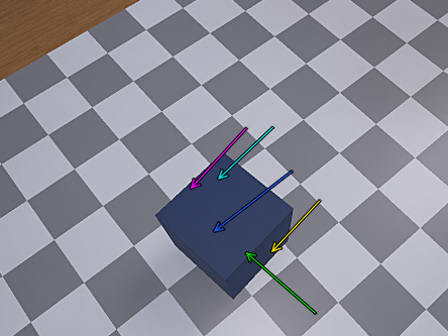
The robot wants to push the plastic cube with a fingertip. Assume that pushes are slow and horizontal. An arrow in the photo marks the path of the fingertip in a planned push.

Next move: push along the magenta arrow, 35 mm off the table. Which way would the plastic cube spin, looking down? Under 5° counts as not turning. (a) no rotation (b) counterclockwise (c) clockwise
b
